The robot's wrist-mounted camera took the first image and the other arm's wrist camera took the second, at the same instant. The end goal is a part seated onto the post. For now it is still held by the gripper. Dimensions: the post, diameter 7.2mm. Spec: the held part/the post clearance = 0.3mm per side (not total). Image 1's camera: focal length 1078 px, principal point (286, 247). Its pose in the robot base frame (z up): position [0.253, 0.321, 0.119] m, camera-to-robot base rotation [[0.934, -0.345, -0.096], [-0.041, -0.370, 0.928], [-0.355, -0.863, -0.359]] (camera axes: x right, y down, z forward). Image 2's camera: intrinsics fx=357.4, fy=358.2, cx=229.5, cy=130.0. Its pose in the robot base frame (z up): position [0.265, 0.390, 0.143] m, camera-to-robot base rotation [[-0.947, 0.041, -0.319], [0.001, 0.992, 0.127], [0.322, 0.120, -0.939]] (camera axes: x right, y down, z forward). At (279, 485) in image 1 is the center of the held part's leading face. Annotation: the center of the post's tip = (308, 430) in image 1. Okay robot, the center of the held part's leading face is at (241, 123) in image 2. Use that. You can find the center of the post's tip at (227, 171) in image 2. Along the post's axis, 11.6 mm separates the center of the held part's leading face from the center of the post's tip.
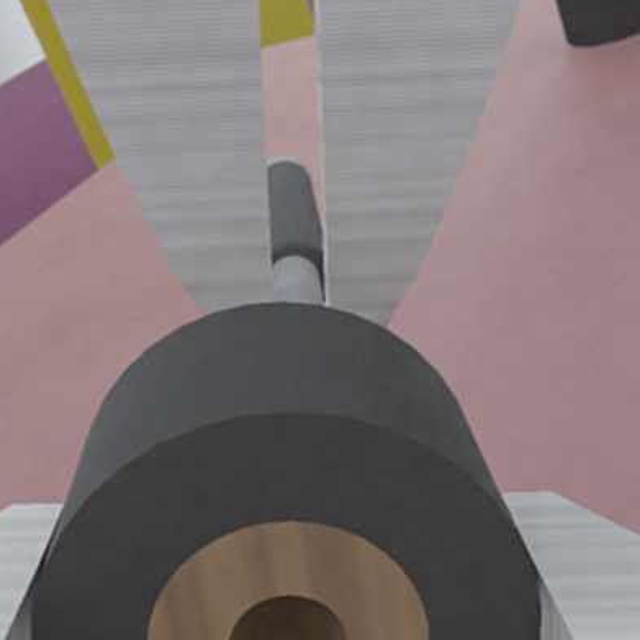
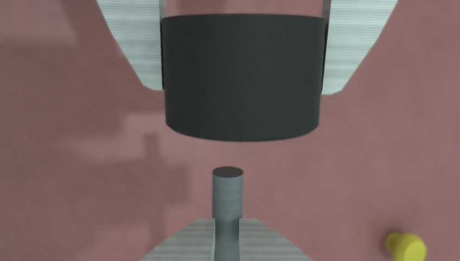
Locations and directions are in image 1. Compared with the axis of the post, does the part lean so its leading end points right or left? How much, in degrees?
Left, 0.5 degrees

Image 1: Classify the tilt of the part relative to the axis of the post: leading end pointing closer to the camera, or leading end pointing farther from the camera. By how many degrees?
Closer, 1.7 degrees

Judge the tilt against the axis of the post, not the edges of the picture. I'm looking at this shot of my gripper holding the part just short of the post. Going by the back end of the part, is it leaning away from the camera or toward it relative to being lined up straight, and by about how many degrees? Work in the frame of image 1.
Away from the camera, 1.7°

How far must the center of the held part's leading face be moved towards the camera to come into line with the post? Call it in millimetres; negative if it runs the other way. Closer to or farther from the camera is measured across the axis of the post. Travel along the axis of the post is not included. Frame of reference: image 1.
-0.3

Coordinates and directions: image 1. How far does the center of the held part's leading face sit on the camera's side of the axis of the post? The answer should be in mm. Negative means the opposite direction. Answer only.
0.3

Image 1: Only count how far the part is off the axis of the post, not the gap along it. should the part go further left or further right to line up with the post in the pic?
further right

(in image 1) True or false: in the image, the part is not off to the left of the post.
False
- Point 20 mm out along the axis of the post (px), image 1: (319, 535)
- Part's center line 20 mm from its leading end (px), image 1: (287, 629)
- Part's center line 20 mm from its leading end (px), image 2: (242, 29)
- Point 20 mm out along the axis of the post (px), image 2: (229, 85)
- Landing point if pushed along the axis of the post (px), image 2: (240, 172)
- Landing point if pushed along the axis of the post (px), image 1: (278, 429)

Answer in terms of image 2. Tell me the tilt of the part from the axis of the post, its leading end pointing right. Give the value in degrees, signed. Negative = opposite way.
0.6

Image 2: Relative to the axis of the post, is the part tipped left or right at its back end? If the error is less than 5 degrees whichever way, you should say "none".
none
